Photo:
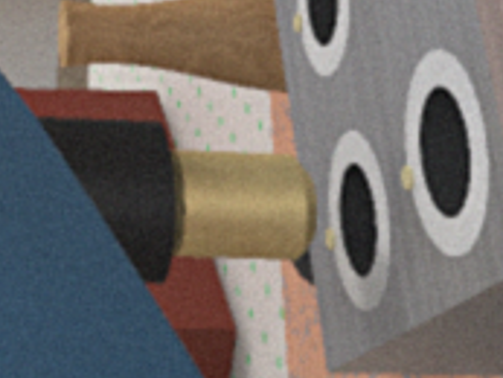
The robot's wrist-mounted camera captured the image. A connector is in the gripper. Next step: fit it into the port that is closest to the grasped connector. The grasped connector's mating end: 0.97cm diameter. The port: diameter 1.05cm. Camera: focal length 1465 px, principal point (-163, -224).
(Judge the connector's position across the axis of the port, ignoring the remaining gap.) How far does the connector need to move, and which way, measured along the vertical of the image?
1.0 mm toward the bottom
